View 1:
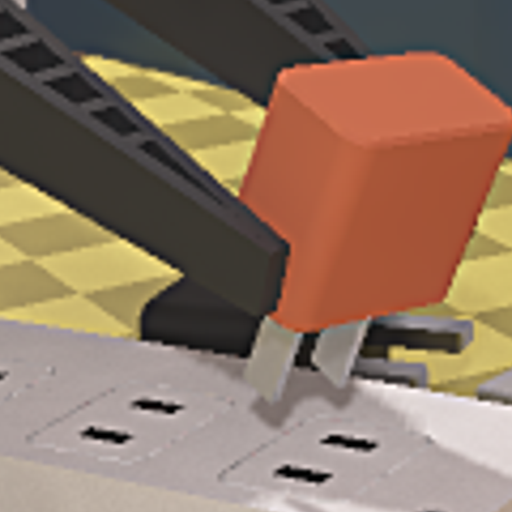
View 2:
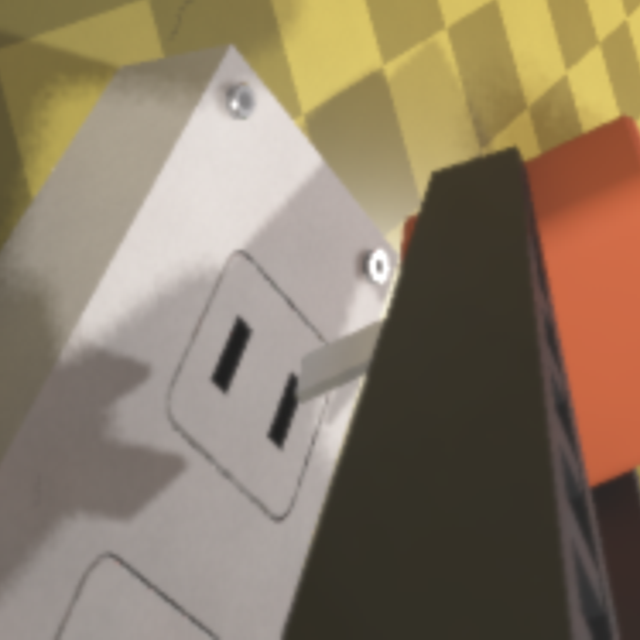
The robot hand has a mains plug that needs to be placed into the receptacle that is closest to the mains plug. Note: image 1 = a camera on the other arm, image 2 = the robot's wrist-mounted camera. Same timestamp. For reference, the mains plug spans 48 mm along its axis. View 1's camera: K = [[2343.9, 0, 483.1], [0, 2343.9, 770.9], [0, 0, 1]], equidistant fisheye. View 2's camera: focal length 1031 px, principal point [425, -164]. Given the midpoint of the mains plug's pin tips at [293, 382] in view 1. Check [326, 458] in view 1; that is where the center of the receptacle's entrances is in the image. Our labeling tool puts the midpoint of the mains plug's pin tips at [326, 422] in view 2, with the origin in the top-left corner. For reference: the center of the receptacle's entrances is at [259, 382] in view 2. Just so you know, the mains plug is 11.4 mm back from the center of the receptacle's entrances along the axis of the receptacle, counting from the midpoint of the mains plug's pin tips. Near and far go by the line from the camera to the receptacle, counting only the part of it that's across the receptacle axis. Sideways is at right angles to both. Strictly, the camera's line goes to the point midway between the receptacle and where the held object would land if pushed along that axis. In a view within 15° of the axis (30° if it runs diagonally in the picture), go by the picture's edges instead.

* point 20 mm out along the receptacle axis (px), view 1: [319, 326]
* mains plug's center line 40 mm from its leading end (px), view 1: [382, 146]
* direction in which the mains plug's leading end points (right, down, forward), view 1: [-0.34, 0.69, 0.65]
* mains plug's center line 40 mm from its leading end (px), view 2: [634, 281]
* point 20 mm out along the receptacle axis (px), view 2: [392, 382]
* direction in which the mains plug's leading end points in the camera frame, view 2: [-0.88, 0.46, 0.11]
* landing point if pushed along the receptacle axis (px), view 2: [252, 420]
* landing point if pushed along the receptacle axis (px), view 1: [298, 456]

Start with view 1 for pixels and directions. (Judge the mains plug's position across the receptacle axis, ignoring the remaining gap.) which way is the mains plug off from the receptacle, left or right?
left

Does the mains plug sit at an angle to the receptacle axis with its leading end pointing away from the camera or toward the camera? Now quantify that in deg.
away, 14.5°

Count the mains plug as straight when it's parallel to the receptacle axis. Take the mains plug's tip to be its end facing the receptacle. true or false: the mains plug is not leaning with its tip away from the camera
false

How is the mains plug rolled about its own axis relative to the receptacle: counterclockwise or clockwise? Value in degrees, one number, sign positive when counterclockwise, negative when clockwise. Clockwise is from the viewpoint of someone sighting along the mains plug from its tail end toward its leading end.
-16.1

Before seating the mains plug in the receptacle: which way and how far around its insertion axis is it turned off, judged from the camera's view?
clockwise 16.1°

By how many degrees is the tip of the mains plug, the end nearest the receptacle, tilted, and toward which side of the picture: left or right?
19.6° to the left

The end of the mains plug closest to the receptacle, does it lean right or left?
It leans left.

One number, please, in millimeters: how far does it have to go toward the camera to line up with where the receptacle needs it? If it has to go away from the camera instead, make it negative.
+1 mm

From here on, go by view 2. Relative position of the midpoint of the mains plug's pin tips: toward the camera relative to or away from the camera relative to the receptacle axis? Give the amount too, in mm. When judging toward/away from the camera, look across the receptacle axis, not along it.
toward, 1 mm

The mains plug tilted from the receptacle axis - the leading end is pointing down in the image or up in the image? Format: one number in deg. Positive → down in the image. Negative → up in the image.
21.0

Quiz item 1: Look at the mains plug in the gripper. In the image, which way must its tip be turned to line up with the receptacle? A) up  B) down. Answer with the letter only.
A
